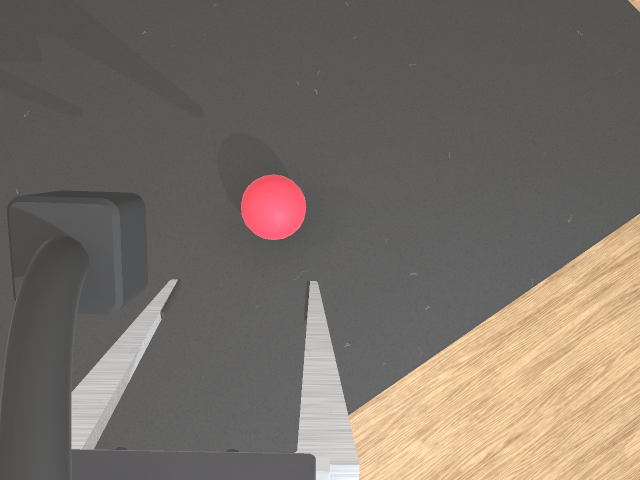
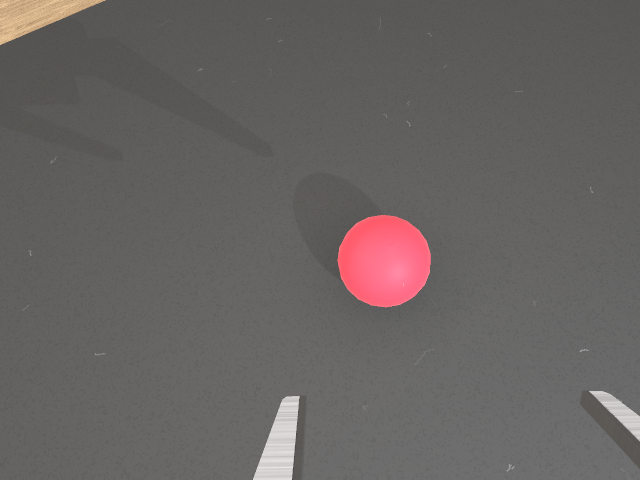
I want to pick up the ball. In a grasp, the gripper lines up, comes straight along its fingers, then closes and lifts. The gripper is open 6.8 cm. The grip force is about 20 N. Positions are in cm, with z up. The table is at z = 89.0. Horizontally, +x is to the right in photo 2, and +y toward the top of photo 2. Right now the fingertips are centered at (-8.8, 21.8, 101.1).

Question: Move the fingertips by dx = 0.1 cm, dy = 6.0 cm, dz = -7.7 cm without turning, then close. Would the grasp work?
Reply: No.

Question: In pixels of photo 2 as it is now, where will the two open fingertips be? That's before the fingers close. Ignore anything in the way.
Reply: (318, 275) and (457, 272)
